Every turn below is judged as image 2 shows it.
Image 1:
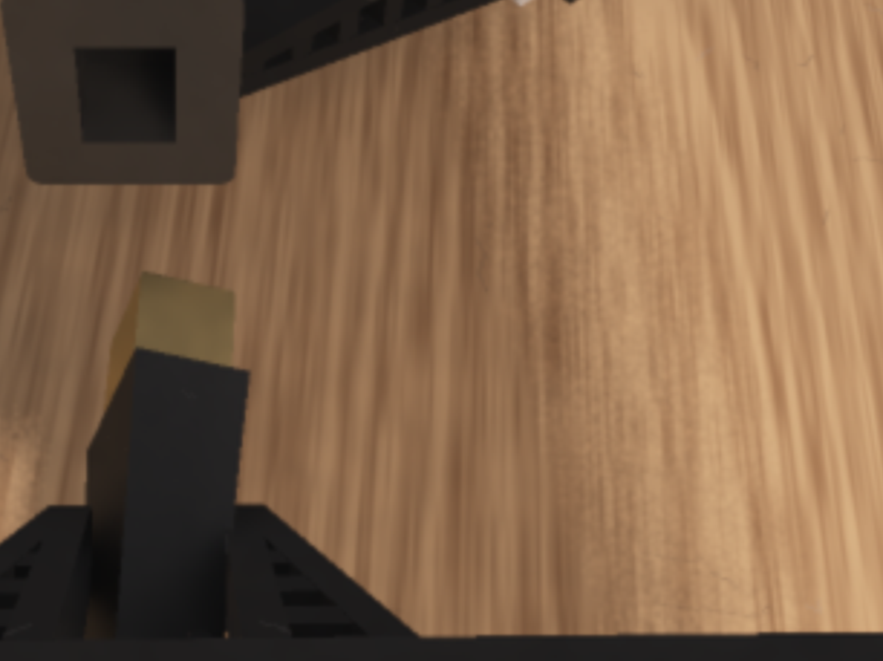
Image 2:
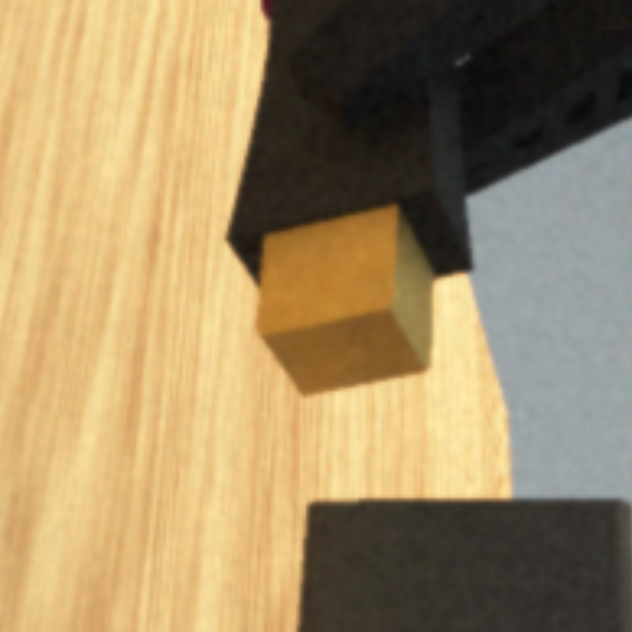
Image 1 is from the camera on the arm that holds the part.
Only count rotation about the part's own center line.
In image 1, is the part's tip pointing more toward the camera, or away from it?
Away

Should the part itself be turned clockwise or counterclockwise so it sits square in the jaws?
Clockwise
